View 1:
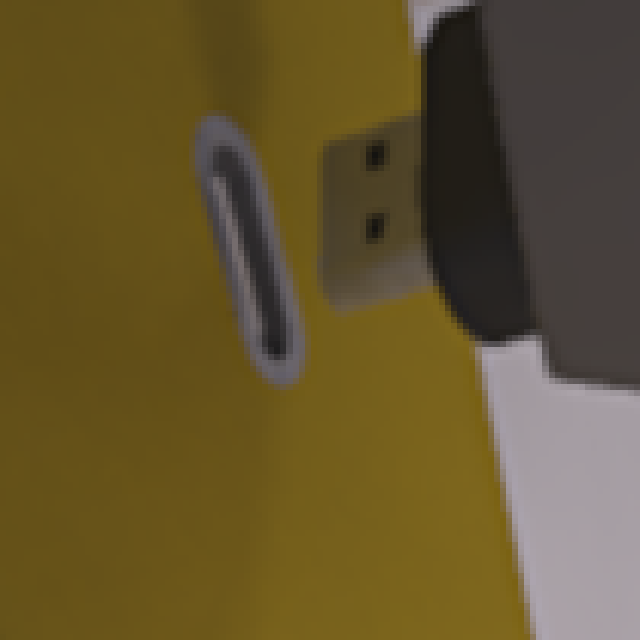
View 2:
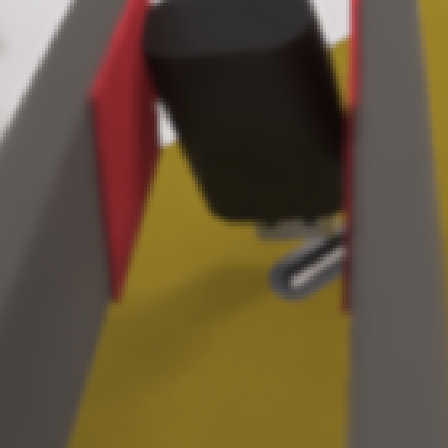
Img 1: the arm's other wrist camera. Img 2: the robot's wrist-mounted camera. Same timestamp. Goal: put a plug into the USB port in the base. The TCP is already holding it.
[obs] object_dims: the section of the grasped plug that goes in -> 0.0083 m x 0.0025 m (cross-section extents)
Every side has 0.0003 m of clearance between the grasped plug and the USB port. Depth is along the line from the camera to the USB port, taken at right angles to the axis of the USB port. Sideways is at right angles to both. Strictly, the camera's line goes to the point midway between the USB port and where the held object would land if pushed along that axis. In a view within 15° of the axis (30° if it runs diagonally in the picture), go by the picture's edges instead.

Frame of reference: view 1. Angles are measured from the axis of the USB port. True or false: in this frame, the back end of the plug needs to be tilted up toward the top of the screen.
False
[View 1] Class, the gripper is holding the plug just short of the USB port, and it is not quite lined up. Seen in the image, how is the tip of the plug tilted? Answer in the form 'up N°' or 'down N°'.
down 5.4°
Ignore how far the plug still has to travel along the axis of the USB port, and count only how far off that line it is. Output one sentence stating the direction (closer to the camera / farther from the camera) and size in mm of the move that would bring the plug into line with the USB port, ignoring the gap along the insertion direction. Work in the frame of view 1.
Move it 2 mm closer to the camera.
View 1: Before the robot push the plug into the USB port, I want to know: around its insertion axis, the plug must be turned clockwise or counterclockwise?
Counterclockwise
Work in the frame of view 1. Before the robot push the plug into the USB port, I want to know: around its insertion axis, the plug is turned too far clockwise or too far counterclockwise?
Too far clockwise
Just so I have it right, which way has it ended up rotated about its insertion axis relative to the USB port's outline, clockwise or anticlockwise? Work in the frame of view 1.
Clockwise
